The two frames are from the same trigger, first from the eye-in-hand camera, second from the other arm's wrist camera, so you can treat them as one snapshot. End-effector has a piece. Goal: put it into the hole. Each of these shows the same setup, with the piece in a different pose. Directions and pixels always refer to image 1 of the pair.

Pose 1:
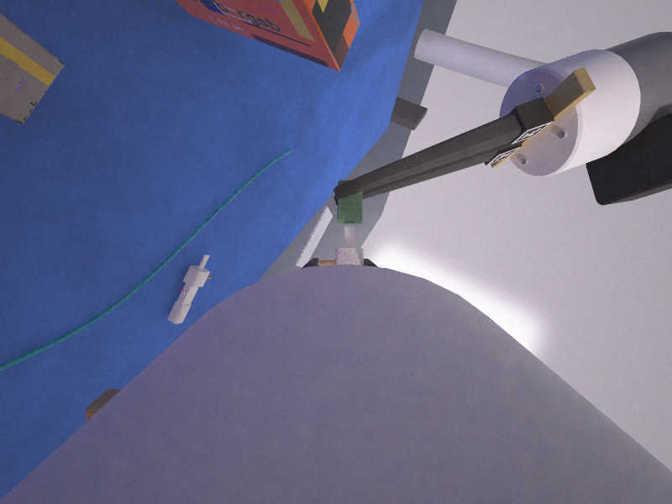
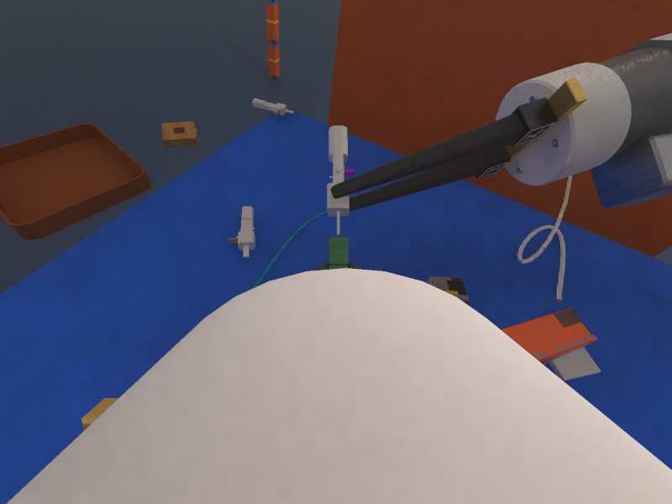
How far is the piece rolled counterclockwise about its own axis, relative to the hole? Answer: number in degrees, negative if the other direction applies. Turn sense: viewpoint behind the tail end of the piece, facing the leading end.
0
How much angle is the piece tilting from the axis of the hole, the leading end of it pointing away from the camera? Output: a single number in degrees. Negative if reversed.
0
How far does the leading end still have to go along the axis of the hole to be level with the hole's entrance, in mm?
3.0 mm

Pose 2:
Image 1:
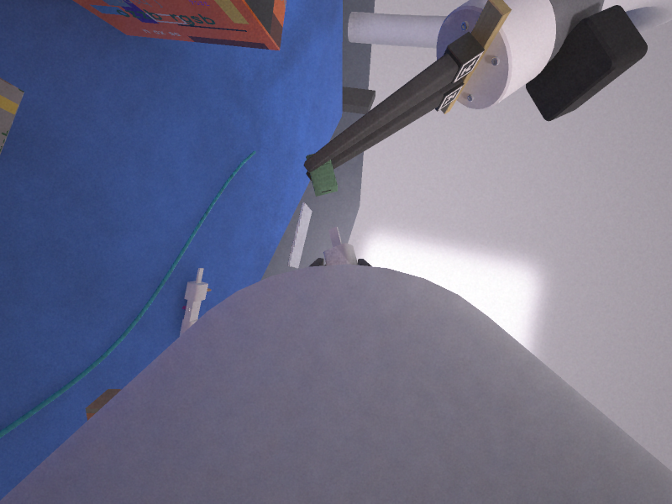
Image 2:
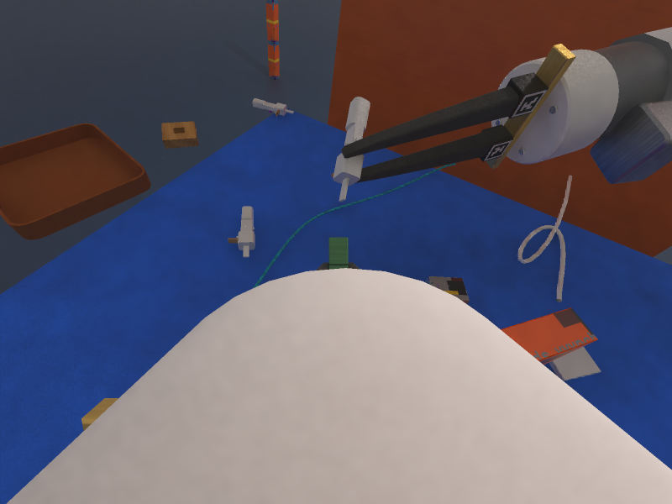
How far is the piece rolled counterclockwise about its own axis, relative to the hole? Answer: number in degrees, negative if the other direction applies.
26
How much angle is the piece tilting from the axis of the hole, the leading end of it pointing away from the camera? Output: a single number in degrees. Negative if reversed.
10
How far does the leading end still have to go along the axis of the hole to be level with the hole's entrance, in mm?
24.6 mm

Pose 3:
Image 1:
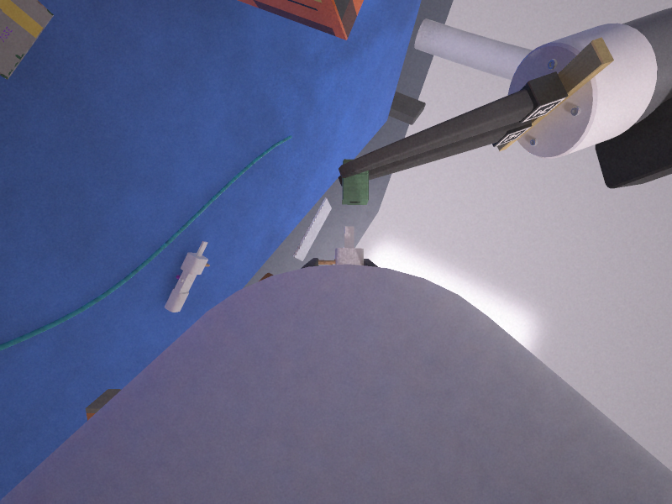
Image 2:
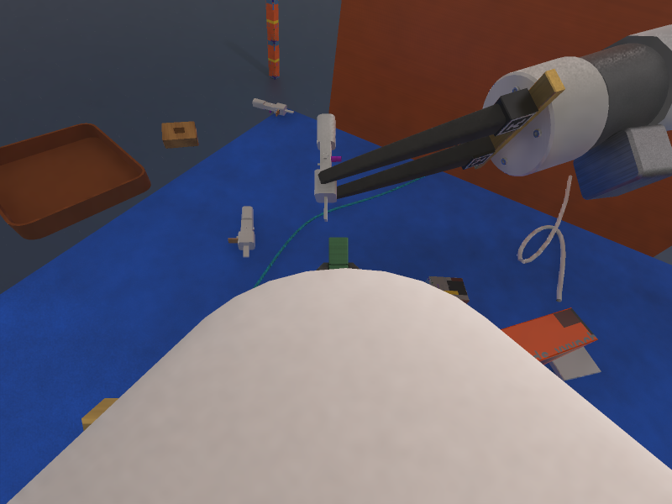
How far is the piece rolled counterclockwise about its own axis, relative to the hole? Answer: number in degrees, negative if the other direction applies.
-3
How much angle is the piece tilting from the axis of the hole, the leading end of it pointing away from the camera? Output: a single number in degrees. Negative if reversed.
0
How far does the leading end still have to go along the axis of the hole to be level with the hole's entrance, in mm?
12.7 mm

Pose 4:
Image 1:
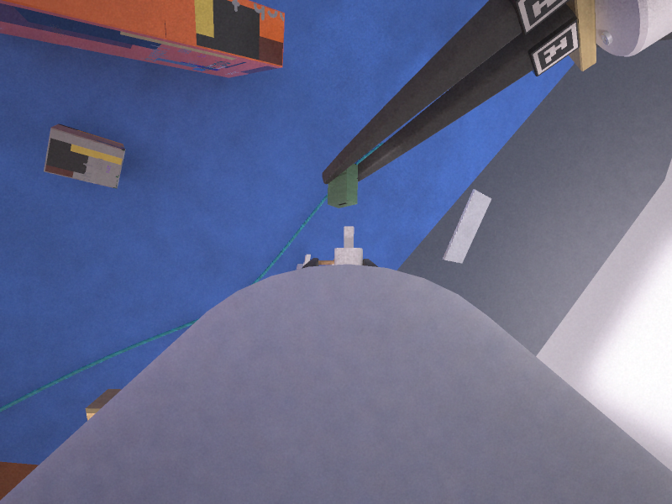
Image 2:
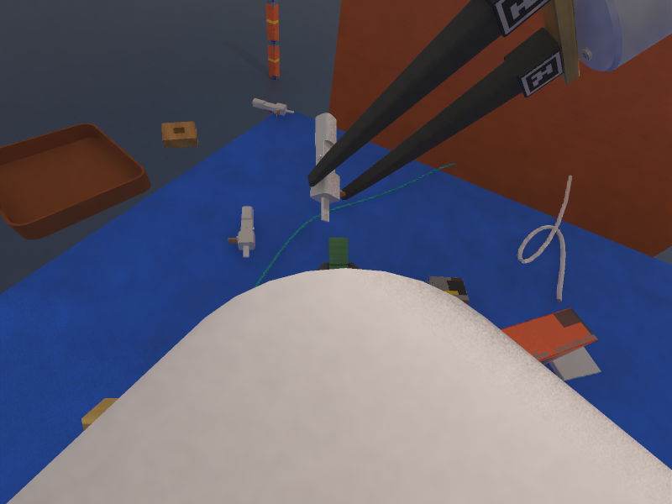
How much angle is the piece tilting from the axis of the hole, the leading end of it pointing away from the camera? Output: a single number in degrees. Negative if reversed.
0
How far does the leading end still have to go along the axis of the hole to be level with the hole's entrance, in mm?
11.7 mm

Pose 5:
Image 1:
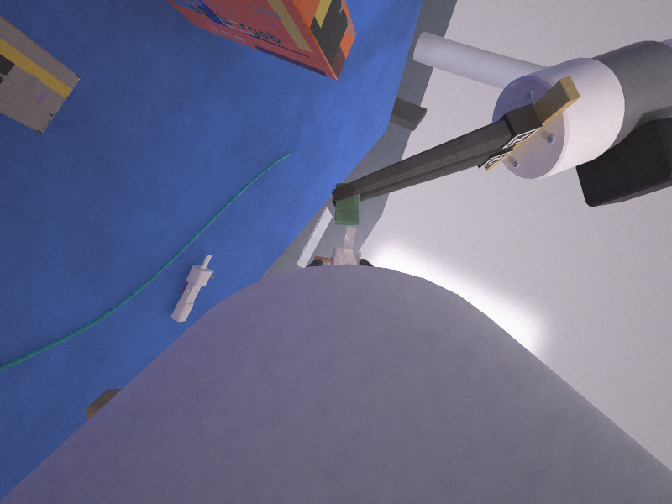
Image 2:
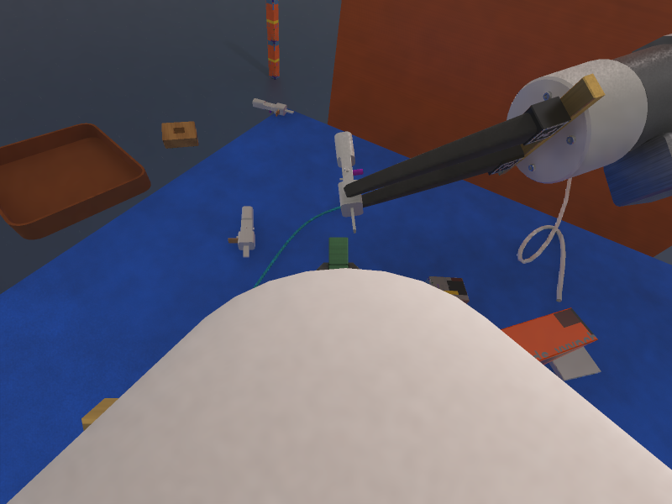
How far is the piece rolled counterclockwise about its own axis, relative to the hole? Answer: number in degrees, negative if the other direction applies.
-6
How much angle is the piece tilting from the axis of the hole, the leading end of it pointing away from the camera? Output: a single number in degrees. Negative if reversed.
-5
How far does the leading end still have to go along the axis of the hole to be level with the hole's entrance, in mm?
4.7 mm
